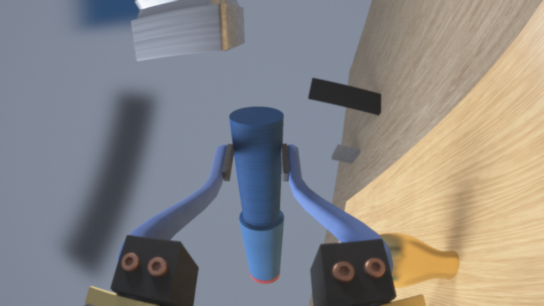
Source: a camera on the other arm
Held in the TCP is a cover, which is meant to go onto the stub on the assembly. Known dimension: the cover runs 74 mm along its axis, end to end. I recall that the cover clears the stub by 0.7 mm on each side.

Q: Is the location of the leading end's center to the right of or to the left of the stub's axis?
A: left

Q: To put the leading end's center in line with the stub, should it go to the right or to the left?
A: right

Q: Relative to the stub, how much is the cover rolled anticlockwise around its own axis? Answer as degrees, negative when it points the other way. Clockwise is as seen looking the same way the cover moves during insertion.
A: -6

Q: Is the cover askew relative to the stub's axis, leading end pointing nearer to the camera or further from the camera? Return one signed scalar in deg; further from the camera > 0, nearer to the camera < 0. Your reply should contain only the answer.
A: -9

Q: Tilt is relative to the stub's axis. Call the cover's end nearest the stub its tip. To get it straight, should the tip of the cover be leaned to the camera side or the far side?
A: Lean it 9° to the far side.

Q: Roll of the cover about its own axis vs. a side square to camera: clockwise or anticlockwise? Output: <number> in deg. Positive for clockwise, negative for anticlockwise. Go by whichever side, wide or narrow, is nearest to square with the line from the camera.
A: +25

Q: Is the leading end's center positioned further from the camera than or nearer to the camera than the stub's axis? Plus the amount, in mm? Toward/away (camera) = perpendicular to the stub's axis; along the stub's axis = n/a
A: further, 5.2 mm
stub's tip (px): (256, 115)
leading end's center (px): (192, 49)
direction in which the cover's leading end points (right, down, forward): [0.02, 0.85, 0.52]
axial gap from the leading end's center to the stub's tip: 26.2 mm
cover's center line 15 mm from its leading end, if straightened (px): (187, 7)
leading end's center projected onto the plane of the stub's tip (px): (203, 114)
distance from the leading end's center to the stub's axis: 20.9 mm
